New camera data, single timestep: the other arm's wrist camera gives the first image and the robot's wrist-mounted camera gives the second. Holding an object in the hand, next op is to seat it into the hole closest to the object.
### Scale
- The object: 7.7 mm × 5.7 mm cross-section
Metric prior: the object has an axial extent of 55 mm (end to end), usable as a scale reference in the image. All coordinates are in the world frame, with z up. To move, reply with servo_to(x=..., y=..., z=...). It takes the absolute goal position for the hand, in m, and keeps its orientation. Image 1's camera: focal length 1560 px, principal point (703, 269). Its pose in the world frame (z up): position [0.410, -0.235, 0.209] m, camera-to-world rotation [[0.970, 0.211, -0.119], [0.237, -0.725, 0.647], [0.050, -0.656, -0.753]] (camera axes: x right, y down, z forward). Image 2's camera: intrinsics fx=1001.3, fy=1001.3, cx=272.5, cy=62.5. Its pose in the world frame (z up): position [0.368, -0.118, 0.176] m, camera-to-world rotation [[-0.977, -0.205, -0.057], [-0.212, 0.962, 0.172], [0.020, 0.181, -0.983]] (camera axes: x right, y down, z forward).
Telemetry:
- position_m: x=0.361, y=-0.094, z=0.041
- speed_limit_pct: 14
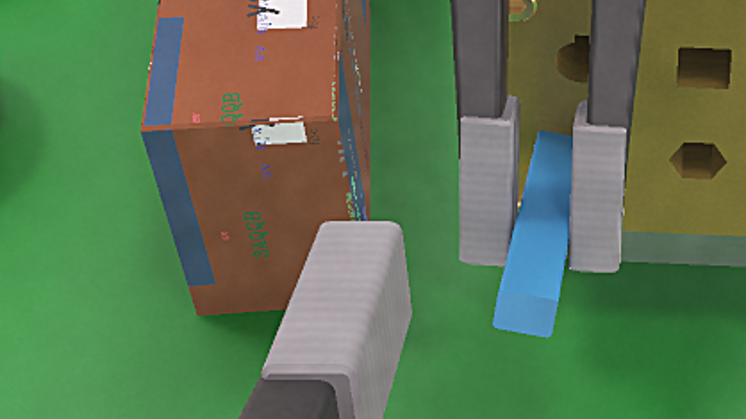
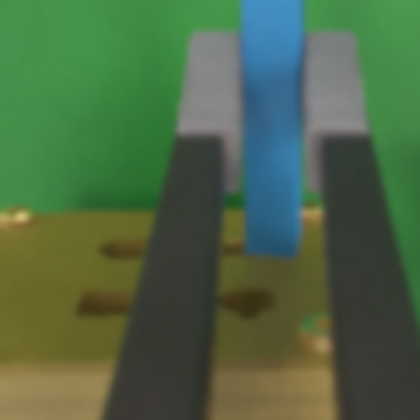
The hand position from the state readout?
x=0.361, y=-0.094, z=0.041
